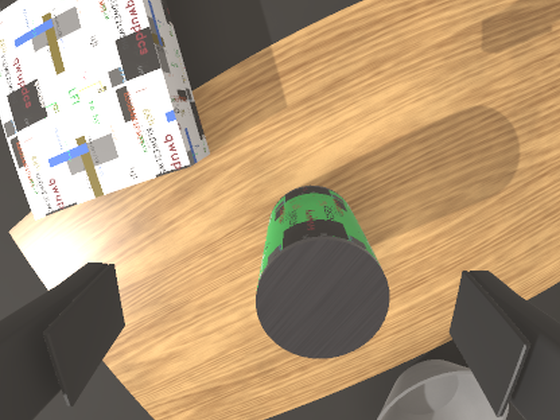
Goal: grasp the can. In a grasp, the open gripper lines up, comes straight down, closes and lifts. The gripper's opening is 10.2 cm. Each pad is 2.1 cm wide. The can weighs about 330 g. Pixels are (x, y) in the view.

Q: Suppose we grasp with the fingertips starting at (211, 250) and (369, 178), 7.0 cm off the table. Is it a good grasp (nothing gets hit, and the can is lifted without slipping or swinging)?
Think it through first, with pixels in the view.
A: Way in: clear.
The fingers overlap it by 5.2 cm from their tips.
They only catch its edge, so the first finger pushes it aside.
Answer: No.
